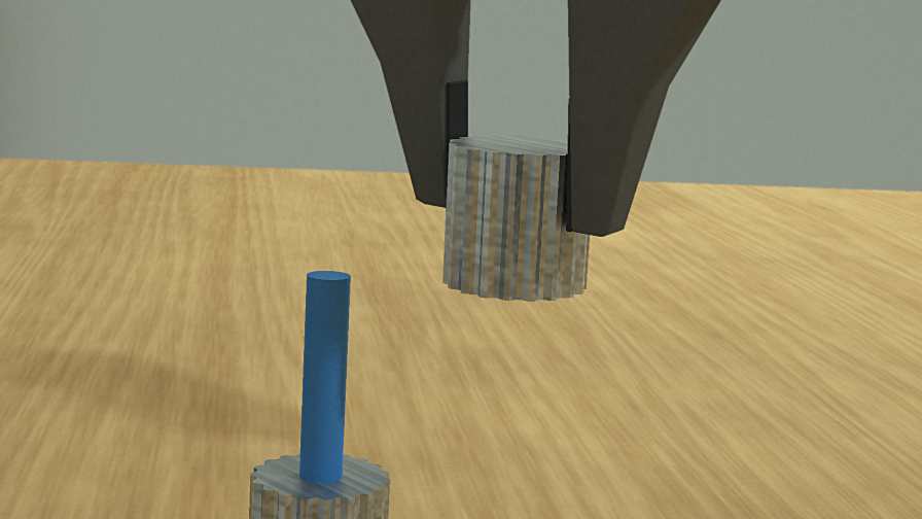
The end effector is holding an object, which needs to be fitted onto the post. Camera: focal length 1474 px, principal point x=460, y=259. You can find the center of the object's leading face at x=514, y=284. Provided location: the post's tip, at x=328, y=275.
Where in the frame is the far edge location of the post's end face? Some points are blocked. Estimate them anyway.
x=330, y=270

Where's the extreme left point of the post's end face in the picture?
x=306, y=274

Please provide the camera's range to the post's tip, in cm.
22.9 cm

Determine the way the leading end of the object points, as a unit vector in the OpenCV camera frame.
[-0.05, 0.98, 0.21]

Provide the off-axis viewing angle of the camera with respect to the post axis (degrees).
78

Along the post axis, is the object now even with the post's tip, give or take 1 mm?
Yes

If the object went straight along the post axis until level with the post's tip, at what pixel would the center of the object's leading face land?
x=514, y=286

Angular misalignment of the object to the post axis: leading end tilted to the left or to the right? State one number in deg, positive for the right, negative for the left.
1

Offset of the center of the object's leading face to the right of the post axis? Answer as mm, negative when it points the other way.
28.6

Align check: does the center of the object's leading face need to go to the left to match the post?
Yes

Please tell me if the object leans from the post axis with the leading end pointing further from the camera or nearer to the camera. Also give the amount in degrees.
1° further
